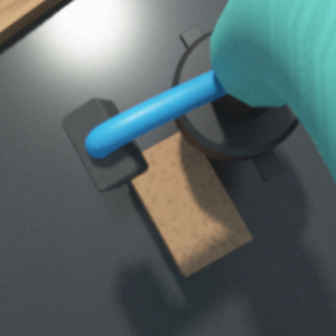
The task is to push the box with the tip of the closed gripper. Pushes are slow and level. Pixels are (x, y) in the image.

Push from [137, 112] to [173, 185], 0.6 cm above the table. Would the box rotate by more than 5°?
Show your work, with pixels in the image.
In the image, it goes mostly down.
The center of mass is at [184, 202].
The push's line passes through the center of mass.
Pushing down, through the center of mass, slides it with almost no turn.
Answer: No.
